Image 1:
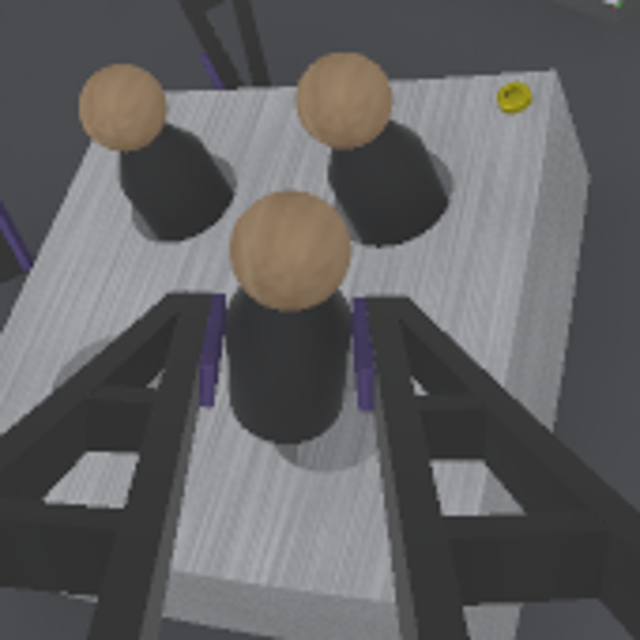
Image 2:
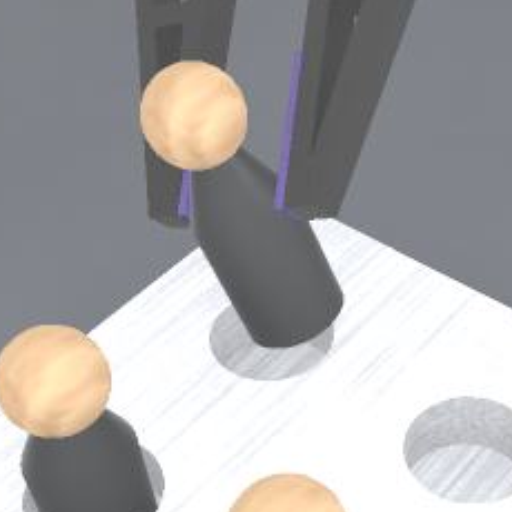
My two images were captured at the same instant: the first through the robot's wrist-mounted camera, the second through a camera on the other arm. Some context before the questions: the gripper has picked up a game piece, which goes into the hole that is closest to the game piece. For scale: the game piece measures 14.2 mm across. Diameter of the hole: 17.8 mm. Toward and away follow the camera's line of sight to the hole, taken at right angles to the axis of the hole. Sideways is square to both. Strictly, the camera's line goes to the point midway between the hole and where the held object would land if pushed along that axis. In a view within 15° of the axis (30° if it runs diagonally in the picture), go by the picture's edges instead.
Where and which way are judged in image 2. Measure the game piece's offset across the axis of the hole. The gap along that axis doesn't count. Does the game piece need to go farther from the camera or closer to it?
Farther from the camera, by 2 mm.
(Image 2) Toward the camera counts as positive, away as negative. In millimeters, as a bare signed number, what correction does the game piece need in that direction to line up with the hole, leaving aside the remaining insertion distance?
-2
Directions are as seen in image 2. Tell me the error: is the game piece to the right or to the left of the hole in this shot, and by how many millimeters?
To the right, 4 millimeters
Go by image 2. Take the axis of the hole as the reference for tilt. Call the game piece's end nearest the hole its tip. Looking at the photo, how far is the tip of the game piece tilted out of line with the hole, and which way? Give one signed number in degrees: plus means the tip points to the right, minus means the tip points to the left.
18°
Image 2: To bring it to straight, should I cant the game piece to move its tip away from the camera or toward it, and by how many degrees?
Tip away from the camera, 12°
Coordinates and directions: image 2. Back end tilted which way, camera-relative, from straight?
Away from the camera.
